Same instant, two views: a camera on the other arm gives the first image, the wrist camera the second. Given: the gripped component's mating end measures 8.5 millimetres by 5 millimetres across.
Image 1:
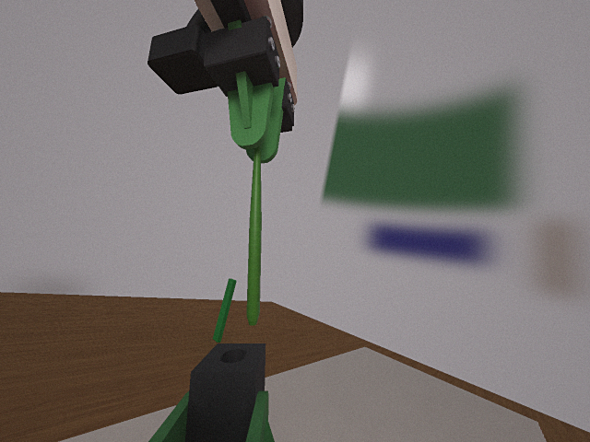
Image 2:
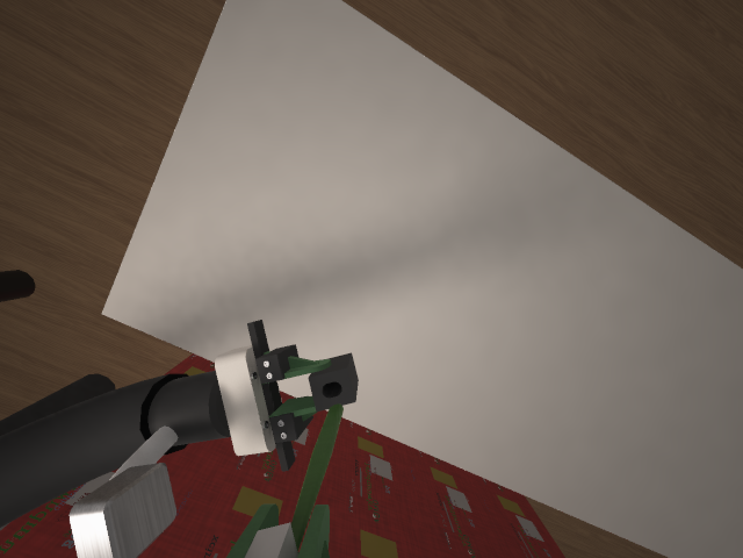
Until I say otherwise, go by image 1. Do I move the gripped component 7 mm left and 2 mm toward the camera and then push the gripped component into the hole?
Yes. It's already straight, so go ahead.
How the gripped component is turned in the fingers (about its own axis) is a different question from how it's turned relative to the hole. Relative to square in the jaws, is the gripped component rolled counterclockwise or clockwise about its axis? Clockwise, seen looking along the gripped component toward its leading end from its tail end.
Counterclockwise
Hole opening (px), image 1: (233, 355)
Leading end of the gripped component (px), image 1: (253, 323)
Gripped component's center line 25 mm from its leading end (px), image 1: (254, 263)
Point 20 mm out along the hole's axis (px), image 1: (236, 302)
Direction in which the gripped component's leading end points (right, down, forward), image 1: [0.00, 0.99, -0.17]
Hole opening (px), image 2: (331, 389)
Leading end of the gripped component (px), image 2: (337, 406)
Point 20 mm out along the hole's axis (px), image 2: (326, 403)
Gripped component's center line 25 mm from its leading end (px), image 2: (329, 429)
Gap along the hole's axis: 11 mm
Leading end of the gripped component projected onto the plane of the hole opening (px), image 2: (339, 399)
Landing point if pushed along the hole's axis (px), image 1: (252, 352)
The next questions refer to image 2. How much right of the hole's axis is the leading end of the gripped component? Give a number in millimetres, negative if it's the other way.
+6
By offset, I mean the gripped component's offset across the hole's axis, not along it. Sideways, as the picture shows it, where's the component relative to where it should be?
Too far right
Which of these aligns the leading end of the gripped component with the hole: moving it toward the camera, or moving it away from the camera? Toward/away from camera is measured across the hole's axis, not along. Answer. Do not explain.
Toward
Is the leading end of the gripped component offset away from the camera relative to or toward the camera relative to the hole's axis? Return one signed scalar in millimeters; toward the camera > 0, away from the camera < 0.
-4
